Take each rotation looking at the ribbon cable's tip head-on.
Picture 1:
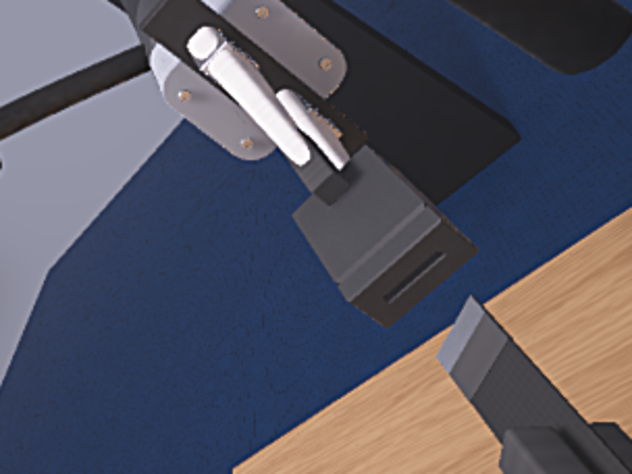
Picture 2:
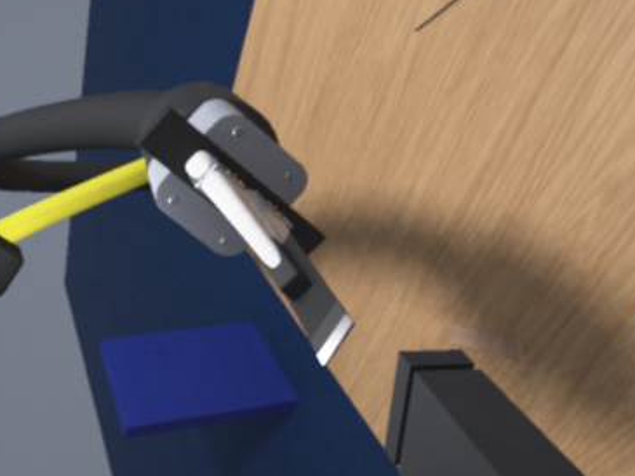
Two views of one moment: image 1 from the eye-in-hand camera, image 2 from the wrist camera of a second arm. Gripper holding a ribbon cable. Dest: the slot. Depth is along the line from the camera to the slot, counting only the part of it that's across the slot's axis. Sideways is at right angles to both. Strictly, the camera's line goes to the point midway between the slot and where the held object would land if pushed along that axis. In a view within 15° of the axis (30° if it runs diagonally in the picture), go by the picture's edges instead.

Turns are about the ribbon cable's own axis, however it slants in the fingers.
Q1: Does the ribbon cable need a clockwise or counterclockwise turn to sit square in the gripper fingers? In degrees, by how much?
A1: 17° clockwise
